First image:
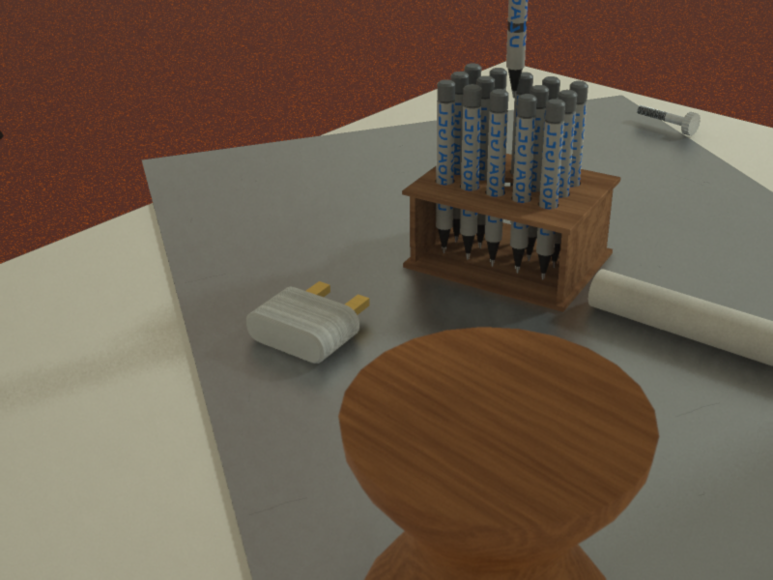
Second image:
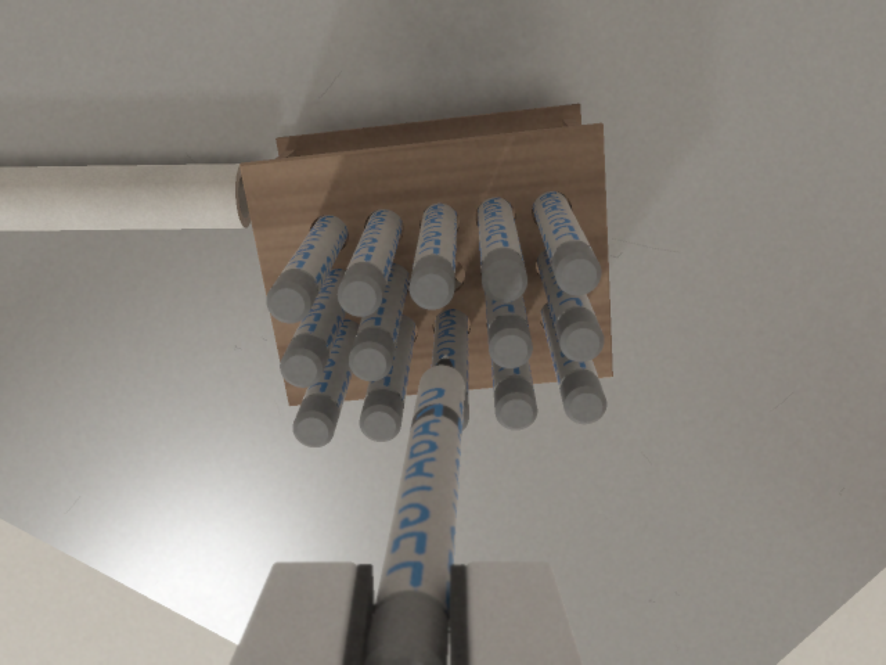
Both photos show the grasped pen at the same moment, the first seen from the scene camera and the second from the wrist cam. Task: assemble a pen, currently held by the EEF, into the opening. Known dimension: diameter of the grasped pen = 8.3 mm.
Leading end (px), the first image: [513, 97]
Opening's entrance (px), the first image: [507, 181]
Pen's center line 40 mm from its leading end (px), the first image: [517, 11]
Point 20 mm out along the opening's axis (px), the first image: [509, 142]
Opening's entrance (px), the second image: [445, 276]
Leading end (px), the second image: [446, 356]
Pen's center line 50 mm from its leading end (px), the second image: [429, 483]
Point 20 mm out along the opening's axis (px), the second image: [443, 304]
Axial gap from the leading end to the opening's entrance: 40 mm
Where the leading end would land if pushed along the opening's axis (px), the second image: [449, 290]
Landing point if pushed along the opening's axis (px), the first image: [509, 178]
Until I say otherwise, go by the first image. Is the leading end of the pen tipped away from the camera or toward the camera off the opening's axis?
Away
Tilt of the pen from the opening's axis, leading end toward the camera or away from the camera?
Away
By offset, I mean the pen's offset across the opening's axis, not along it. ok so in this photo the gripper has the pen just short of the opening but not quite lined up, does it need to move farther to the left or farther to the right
farther to the left
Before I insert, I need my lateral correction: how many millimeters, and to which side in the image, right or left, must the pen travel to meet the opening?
1 mm, left
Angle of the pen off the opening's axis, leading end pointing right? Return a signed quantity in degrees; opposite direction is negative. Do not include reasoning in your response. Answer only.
0
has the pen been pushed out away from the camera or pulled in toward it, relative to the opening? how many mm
pushed out away from the camera, 4 mm
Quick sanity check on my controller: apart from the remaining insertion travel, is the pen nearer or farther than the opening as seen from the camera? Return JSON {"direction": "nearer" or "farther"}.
{"direction": "farther"}
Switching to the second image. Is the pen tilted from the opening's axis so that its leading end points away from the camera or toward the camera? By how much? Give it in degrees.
Away, 3°
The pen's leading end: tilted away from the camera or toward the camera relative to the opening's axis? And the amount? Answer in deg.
Away, 3°
